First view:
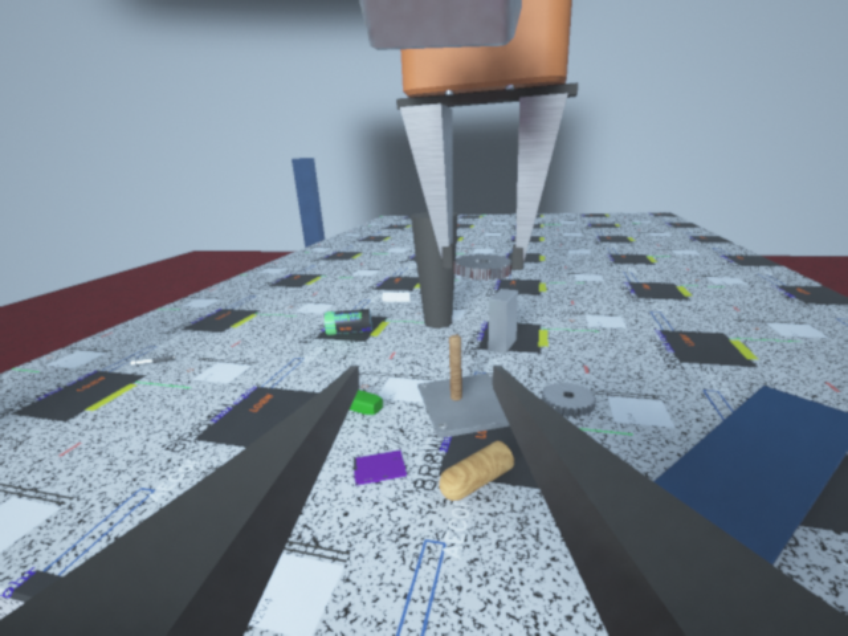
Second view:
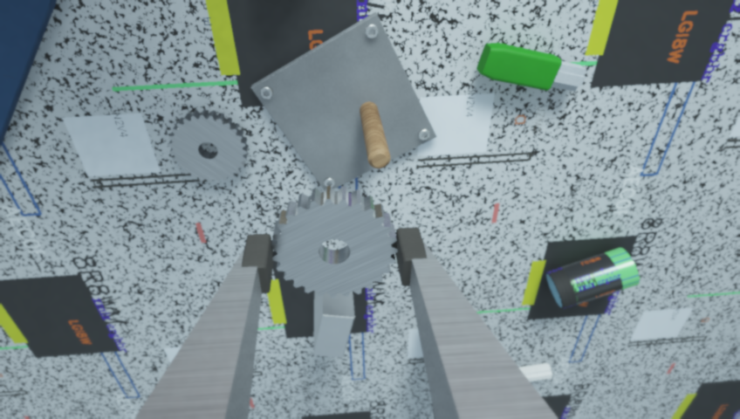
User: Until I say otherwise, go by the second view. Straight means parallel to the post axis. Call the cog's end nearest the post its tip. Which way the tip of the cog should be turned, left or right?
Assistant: It should be turned to the left.

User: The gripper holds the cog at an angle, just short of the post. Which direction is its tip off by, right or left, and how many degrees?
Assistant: Right, 2 degrees

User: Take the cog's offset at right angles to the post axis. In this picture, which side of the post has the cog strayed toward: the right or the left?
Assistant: It has strayed toward the left.
